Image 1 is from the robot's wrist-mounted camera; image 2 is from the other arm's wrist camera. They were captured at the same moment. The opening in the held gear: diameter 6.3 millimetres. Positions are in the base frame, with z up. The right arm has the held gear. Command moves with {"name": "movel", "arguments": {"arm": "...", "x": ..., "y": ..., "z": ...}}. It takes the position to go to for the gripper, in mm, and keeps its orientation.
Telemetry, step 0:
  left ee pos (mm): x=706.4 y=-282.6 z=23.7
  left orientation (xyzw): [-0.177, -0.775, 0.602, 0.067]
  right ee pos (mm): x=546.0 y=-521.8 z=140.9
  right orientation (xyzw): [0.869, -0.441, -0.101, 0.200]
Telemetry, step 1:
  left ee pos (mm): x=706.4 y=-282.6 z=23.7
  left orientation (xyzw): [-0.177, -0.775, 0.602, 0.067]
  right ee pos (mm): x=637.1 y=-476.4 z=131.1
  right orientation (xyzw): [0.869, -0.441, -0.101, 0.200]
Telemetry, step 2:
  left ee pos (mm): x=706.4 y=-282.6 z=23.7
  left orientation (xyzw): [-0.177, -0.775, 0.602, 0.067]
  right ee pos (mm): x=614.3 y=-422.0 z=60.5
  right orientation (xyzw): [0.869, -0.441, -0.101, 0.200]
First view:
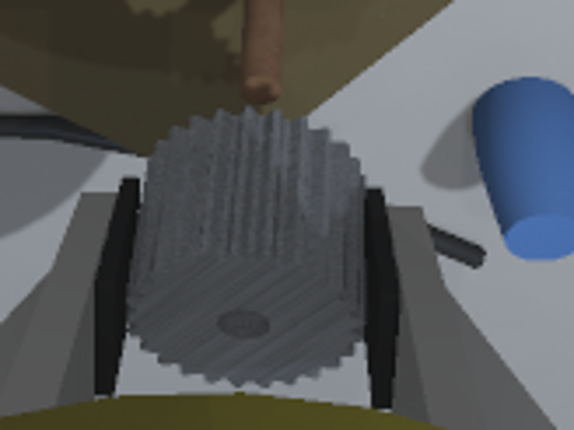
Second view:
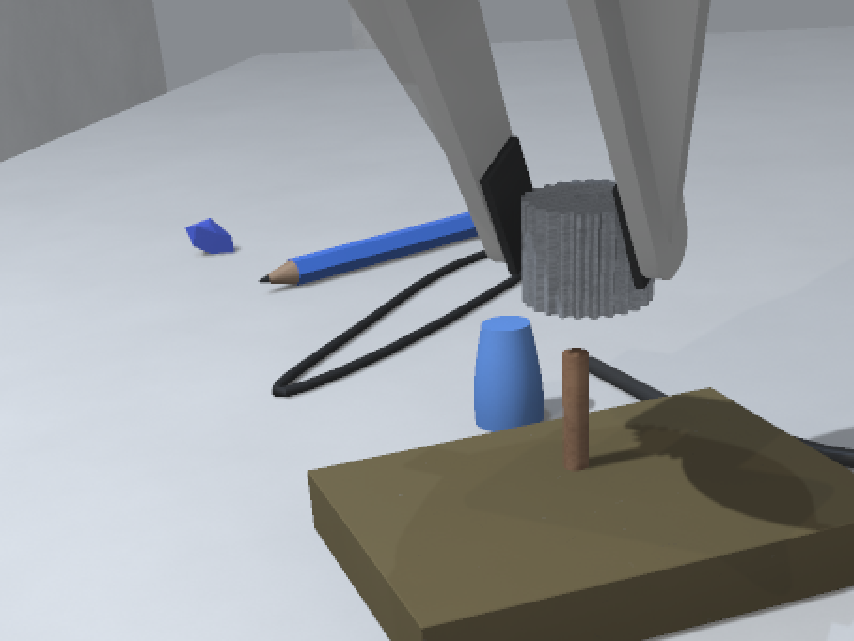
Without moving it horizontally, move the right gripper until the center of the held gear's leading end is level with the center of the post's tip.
{"name": "movel", "arguments": {"arm": "right", "x": 614.3, "y": -422.0, "z": 49.9}}

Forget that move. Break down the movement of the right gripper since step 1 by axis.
x=-22.8 y=54.4 z=-70.6

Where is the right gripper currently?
x=614.3 y=-422.0 z=60.5

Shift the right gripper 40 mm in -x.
{"name": "movel", "arguments": {"arm": "right", "x": 574.3, "y": -422.0, "z": 60.5}}
